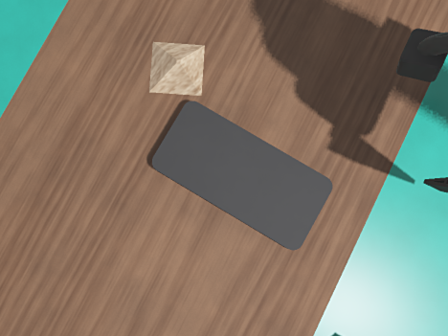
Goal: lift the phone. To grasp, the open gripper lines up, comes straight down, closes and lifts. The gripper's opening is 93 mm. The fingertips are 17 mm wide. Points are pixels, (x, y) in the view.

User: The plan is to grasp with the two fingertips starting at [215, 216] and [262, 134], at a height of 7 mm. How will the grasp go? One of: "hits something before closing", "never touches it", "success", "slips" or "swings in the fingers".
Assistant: success
